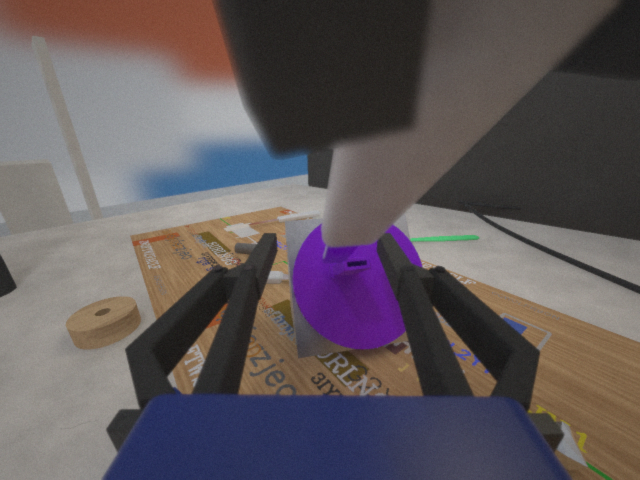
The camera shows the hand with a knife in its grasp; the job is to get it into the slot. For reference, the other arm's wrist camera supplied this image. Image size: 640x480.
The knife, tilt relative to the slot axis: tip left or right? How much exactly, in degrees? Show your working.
Tip at (332, 262)
50 mm back along its center line: (347, 235)
If it were straight, that would be at (363, 239)
The difference has a component of 15.5 px left
At about 3.15 px/mm, that's 15.5 / 3.15 = 4.9 mm
Its rear end leans asin(4.9 / 50) = 6° that way, so its tip points right
Final answer: 6° right
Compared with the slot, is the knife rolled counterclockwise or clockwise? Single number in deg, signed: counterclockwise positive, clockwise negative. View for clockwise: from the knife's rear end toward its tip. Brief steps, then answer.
Across its tip, its midline runs from (325, 262) to (340, 261)
Matched to the slot, that would run from (325, 263) to (340, 261)
So it's rolled about 2° clockwise
Final answer: -2
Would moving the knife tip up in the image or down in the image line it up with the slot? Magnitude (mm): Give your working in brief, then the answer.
Tip at (332, 262), slot at (357, 263)
Gap along the axis ≈ 26.0 mm
Pushed straight in, it lands at (324, 268)
Its miss has a component of 5.7 px down in the image
Scale that way ≈ 1.7 px/mm
Offset = 5.7 / 1.7 = 3.4 mm
Final answer: 3.4 mm up
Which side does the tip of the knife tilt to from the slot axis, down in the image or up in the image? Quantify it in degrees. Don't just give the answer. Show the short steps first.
Tip at (332, 262)
50 mm back along its center line: (347, 235)
If it were straight, that would be at (363, 239)
The difference has a component of 3.2 px up in the image
At about 3.15 px/mm, that's 3.2 / 3.15 = 1.0 mm
Its rear end leans asin(1.0 / 50) = 1° that way, so its tip points down in the image
Final answer: 1° down
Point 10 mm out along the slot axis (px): (362, 261)
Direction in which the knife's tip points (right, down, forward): [-0.04, 0.24, 0.97]
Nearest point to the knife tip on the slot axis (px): (371, 256)
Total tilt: 6°
